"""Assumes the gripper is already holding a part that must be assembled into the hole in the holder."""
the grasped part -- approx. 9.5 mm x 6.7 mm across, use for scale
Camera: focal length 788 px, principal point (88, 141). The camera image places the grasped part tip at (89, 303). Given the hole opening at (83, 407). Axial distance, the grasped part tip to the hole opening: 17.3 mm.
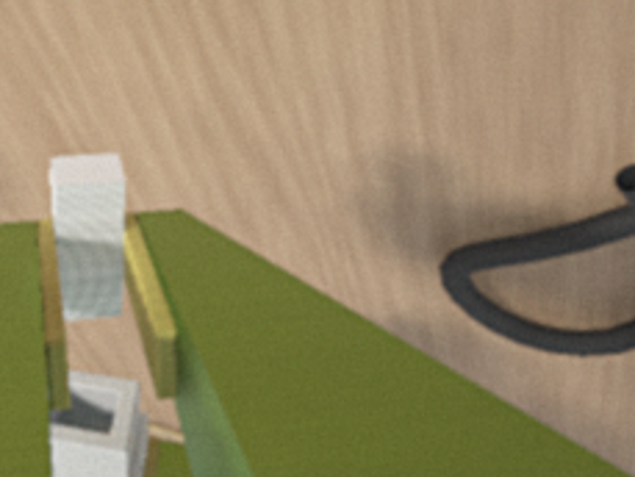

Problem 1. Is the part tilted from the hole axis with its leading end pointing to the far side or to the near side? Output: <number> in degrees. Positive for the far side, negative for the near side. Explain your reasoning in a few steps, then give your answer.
If it were straight, the part would be seen about 41° from end-on
It's seen about 46° from end-on
Its rear end leans 46 - 41 = 5° to the far side, so its leading end points to the near side
Answer: -5
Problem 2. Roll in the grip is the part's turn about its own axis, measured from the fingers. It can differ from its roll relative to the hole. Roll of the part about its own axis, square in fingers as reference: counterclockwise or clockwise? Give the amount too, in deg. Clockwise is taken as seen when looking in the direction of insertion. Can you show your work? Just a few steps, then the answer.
Across its leading end, its midline runs from (58, 305) to (119, 300)
Square in the fingers, that would run from (58, 305) to (119, 300)
So it's rolled about 0°
Answer: 0°
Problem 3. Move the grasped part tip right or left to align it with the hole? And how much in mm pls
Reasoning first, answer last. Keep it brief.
Leading end at (89, 303), hole at (83, 407)
Gap along the axis ≈ 17.3 mm
Pushed straight in, it lands at (90, 372)
Its miss has a component of 8.4 px right
Scale that way ≈ 6.08 px/mm
Offset = 8.4 / 6.08 = 1.4 mm
Answer: 1.4 mm left
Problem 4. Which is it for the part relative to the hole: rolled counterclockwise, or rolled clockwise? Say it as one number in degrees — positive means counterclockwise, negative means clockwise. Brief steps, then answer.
Across its leading end, its midline runs from (58, 305) to (119, 300)
Matched to the hole, that would run from (59, 298) to (119, 307)
So it's rolled about 18° counterclockwise
Answer: 18
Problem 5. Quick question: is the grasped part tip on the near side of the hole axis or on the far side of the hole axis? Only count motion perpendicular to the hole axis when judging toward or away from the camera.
far side
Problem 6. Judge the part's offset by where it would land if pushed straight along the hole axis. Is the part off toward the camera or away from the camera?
away from the camera
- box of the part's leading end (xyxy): [56, 285, 122, 321]
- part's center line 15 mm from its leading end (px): (87, 227)
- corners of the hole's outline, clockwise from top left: (57, 381), (119, 392), (110, 433), (45, 422)
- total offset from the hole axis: 6.8 mm
